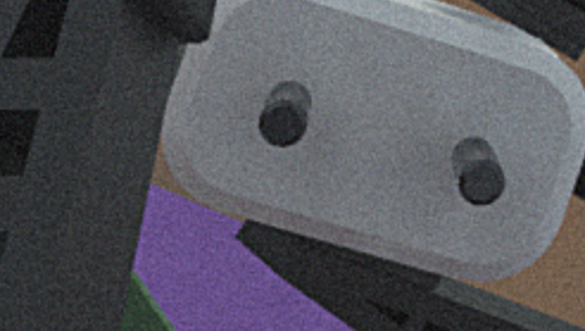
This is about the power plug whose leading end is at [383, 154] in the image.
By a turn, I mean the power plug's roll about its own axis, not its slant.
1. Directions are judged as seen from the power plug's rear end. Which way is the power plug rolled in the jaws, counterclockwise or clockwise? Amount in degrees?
Clockwise, 13.5 deg
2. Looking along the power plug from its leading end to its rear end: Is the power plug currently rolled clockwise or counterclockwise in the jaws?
Counterclockwise
